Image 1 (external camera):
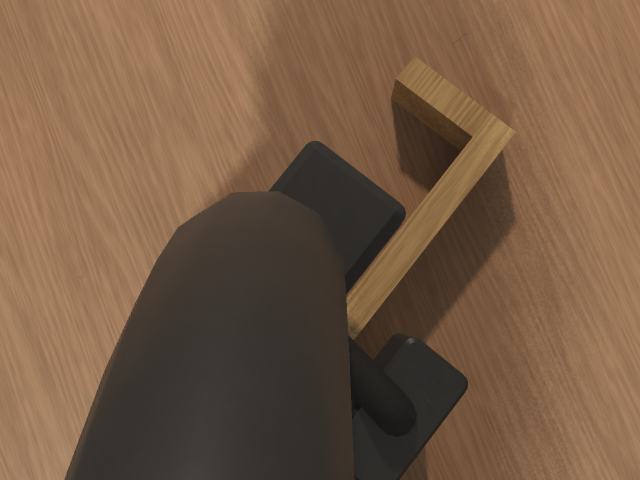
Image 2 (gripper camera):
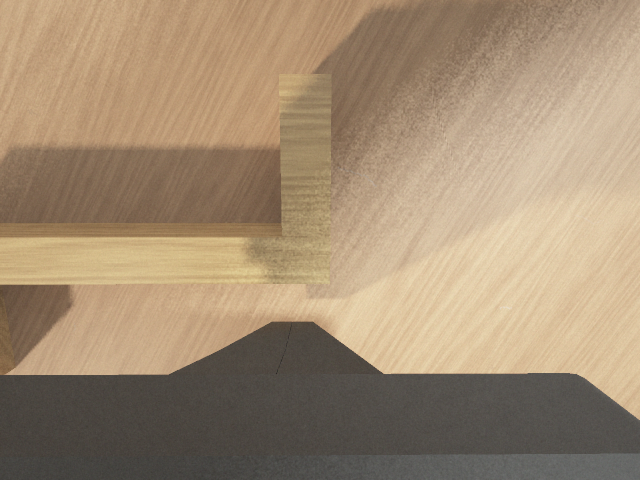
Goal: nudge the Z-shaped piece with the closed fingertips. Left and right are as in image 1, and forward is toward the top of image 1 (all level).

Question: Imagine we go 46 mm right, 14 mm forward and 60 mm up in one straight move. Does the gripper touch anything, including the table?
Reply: No.
